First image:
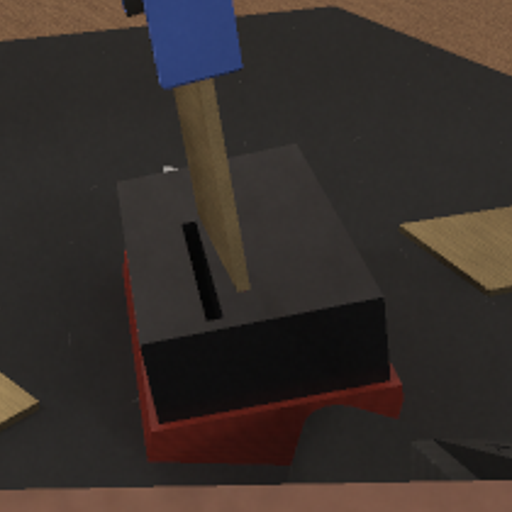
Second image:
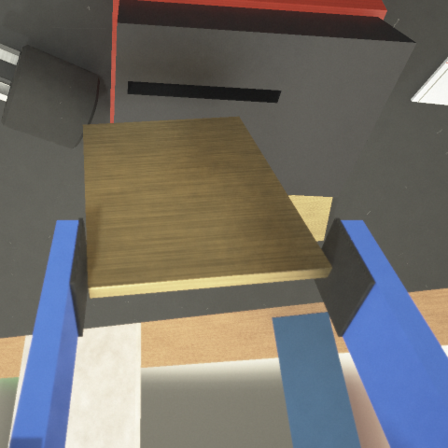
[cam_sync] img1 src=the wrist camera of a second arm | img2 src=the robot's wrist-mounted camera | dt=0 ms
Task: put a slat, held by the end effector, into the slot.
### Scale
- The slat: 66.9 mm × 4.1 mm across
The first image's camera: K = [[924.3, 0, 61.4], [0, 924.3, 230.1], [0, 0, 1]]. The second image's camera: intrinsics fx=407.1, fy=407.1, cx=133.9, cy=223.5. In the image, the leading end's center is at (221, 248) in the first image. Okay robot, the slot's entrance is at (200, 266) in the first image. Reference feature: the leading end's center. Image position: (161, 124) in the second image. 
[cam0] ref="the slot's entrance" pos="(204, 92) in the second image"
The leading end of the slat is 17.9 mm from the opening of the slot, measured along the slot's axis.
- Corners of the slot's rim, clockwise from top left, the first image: (181, 224), (195, 220), (223, 318), (206, 321)
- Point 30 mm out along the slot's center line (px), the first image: (187, 197)
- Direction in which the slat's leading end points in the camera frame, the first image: [0.23, 0.90, 0.38]
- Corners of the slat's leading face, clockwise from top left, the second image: (82, 124), (239, 116), (237, 124), (83, 133)
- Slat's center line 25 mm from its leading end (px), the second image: (172, 157)
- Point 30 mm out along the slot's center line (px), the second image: (213, 125)
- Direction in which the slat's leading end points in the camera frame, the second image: [-0.11, -0.67, 0.73]
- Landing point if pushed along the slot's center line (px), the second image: (159, 105)
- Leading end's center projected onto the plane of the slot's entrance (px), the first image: (229, 291)

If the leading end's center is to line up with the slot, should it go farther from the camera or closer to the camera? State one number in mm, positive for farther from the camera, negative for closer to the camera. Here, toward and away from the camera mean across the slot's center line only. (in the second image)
-1.1

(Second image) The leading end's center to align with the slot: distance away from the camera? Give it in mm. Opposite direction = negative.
-1.1

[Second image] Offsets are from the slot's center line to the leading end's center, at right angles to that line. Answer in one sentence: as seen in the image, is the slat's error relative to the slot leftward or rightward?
Its error is leftward.

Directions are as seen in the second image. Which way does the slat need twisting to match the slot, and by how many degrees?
Clockwise, 4°

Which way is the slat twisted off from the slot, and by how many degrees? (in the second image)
Counterclockwise, 4°

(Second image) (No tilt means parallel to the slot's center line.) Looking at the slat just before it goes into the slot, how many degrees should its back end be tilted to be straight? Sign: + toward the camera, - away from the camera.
+2°

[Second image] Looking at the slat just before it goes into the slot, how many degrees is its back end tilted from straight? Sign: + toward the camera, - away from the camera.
-2°

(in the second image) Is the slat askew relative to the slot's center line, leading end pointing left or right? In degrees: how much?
6 degrees left
